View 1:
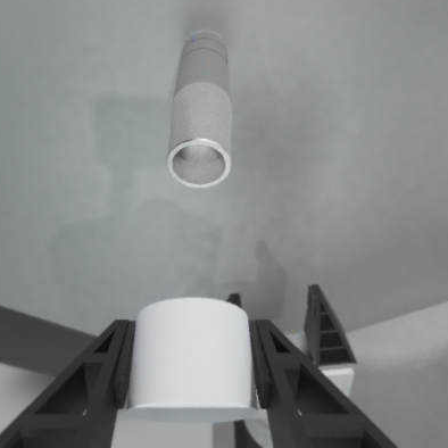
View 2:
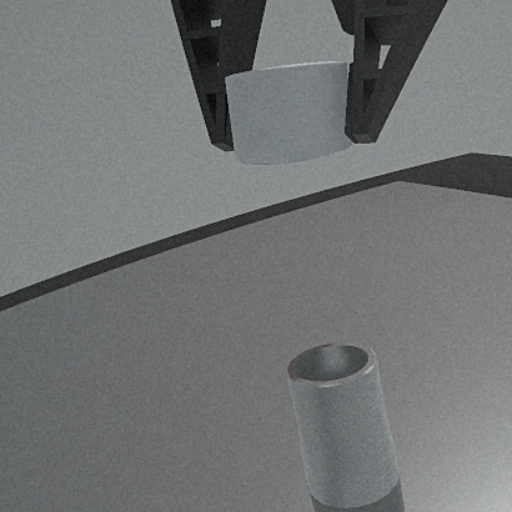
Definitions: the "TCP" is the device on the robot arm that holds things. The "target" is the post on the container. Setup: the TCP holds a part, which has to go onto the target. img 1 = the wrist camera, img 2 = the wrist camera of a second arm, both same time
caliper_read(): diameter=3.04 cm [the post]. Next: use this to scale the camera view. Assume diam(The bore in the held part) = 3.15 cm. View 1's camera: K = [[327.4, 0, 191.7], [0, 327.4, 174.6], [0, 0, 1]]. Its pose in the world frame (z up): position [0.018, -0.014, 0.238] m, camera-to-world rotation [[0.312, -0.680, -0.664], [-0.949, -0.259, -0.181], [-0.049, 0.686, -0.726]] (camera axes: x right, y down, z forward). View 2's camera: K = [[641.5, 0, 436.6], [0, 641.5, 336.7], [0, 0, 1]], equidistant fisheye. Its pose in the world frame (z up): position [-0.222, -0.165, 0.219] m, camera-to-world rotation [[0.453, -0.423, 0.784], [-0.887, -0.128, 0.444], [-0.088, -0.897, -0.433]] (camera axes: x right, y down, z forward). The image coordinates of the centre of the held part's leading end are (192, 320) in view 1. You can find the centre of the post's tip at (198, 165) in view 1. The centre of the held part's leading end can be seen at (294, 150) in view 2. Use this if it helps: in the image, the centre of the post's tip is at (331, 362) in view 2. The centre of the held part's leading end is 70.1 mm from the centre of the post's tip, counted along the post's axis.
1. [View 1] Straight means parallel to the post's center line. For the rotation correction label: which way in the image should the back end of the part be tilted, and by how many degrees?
Left, 3°
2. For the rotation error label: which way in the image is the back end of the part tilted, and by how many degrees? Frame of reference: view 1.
Right, 3°
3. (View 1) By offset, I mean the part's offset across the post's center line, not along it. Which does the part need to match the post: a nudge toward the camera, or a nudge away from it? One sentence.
It needs a nudge toward the camera.
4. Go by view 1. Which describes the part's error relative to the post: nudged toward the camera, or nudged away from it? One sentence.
It's nudged away from the camera.
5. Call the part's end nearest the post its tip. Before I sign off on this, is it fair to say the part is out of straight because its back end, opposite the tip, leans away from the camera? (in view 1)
Yes
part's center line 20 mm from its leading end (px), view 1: (192, 396)
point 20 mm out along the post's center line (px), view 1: (197, 197)
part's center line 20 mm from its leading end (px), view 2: (287, 81)
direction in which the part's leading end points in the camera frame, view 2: [0.05, 0.87, 0.48]
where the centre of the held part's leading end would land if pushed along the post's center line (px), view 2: (330, 365)
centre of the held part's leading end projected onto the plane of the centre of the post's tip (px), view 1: (199, 169)
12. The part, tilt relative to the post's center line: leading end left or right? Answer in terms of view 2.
left
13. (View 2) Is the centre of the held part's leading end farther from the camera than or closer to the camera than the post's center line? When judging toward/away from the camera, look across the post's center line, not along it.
closer
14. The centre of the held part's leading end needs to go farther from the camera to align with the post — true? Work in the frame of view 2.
yes
